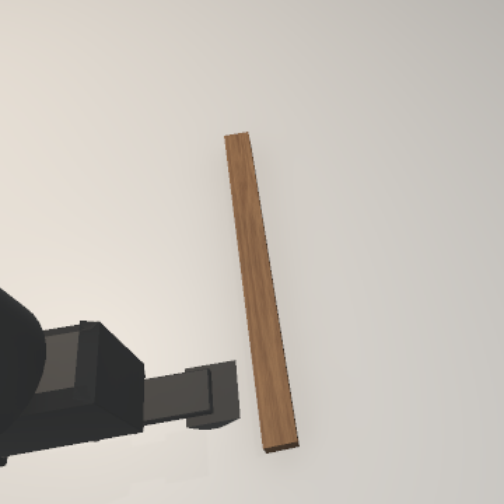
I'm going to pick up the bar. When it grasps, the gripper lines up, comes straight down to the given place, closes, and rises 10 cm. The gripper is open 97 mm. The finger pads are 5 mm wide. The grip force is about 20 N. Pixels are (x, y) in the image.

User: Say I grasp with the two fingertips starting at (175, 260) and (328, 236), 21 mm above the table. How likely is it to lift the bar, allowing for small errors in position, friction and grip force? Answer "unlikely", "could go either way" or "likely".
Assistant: unlikely
